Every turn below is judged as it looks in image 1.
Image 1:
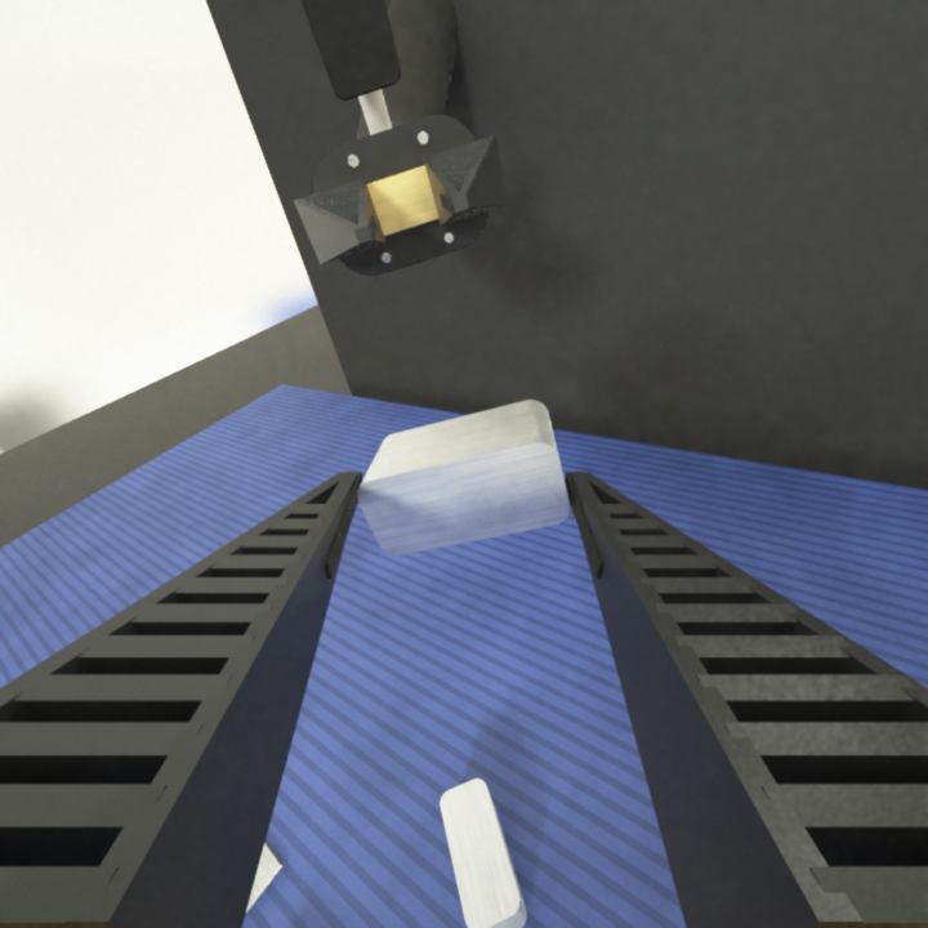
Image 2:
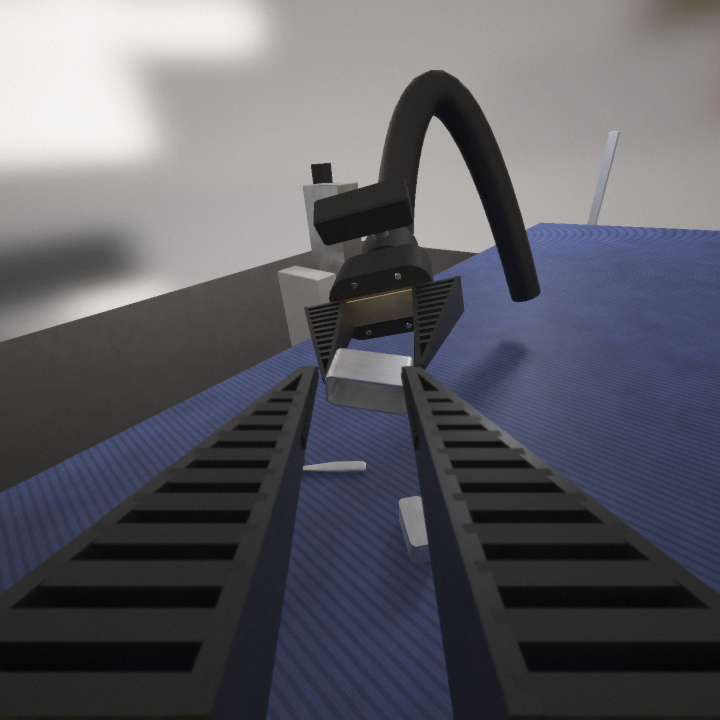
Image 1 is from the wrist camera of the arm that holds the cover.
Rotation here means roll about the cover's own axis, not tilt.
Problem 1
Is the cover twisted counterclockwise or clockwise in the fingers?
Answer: Counterclockwise

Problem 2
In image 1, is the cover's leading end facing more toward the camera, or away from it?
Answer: Away
